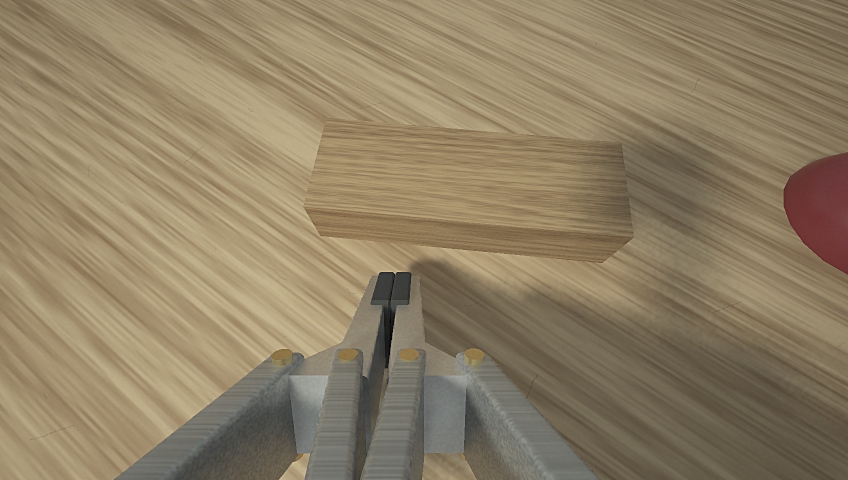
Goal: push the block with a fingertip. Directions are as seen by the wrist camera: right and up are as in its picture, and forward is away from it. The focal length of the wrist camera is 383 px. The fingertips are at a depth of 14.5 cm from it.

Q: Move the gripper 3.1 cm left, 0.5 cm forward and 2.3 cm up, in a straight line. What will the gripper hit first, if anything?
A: Nothing

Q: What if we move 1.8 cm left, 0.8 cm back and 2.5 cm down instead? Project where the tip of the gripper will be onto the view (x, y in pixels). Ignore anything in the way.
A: [343, 375]

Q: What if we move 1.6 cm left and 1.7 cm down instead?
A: [352, 346]
